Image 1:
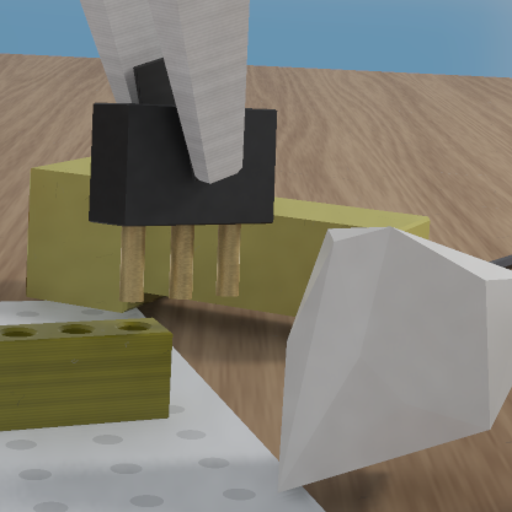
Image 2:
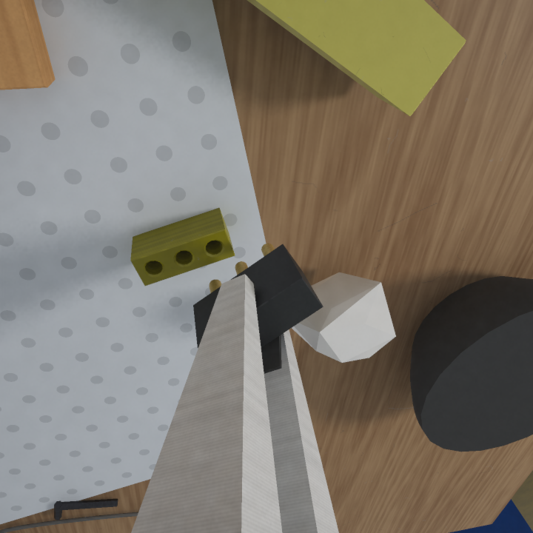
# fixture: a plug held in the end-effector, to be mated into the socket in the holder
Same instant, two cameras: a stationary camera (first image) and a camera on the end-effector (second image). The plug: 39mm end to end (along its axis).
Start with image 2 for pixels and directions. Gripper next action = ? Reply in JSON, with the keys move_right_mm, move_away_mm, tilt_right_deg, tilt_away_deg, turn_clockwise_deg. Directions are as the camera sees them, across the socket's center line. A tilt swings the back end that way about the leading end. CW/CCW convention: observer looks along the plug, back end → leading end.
{"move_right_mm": -20.4, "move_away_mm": -3.5, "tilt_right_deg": 0, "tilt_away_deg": 7, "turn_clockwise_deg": 17}
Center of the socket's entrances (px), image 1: (76, 329)
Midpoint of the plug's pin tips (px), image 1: (180, 298)
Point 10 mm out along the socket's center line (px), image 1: (78, 280)
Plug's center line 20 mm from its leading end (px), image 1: (183, 200)
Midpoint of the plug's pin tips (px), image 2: (241, 266)
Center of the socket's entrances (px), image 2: (184, 258)
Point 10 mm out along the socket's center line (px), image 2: (185, 273)
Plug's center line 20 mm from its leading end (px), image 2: (250, 294)
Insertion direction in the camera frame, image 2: [-0.20, -0.56, 0.80]
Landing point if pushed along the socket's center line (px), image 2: (238, 256)
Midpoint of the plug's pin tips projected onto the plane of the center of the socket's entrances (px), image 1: (178, 332)
